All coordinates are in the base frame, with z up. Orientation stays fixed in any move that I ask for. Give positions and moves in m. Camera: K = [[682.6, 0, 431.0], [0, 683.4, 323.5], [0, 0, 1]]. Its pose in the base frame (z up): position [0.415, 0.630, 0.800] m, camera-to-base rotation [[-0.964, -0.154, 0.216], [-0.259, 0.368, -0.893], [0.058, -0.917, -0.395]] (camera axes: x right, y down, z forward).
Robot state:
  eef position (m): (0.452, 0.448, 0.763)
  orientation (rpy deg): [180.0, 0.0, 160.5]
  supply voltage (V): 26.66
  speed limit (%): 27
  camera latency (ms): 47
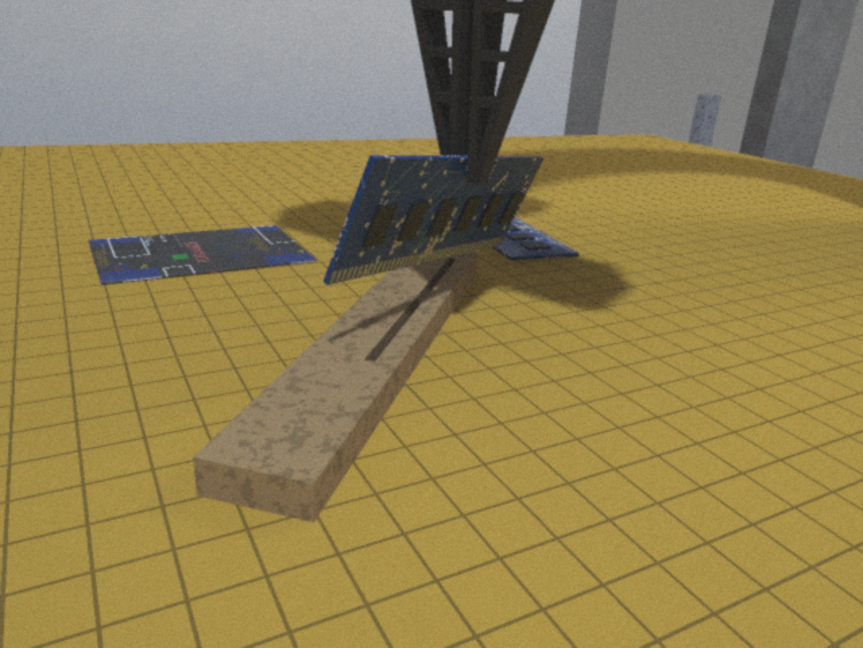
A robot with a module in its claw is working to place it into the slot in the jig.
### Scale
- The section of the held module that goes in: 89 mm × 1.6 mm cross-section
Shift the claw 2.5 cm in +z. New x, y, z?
(0.452, 0.448, 0.788)
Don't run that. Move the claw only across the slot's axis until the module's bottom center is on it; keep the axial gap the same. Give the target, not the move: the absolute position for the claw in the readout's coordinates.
(0.456, 0.441, 0.763)
